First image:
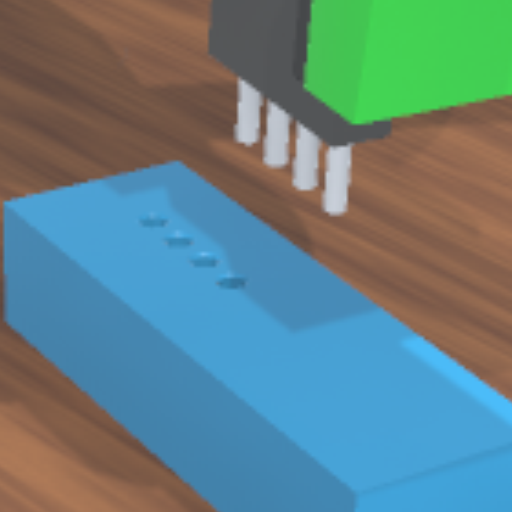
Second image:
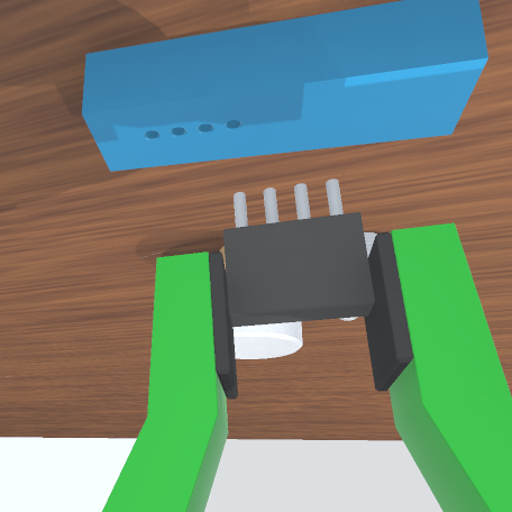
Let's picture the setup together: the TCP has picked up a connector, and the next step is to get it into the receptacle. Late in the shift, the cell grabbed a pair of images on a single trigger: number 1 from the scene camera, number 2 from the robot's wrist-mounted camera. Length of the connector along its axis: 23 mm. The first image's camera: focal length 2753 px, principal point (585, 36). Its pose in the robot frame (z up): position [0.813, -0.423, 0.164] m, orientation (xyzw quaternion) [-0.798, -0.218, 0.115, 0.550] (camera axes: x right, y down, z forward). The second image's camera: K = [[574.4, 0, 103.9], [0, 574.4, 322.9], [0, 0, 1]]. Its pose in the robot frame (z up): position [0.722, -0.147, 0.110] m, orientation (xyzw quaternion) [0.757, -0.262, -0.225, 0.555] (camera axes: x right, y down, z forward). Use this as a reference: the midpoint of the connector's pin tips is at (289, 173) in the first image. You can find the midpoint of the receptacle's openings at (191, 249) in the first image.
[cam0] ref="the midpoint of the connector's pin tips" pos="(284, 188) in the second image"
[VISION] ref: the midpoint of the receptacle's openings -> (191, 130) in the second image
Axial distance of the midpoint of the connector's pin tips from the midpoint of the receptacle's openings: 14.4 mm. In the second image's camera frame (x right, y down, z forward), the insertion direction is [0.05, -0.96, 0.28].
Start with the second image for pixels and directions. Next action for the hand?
Tilt the connector's rear end 3° left and 2° away from the camera, pivoting on its leading end. Move the connector 16.1 mm left and 1.7 mm away from the camera. Then slide it straight in.
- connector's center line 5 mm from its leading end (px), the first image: (294, 123)
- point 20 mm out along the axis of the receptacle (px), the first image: (192, 58)
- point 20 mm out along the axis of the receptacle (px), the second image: (190, 227)
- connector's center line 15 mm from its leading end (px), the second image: (293, 268)
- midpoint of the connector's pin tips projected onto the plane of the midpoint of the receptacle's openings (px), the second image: (281, 116)
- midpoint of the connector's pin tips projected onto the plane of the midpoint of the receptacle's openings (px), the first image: (286, 314)
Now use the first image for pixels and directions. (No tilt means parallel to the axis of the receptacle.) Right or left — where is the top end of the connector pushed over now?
It is pushed over to the right.
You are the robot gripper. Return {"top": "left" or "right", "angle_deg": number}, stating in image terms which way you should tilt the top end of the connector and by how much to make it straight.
{"top": "left", "angle_deg": 3}
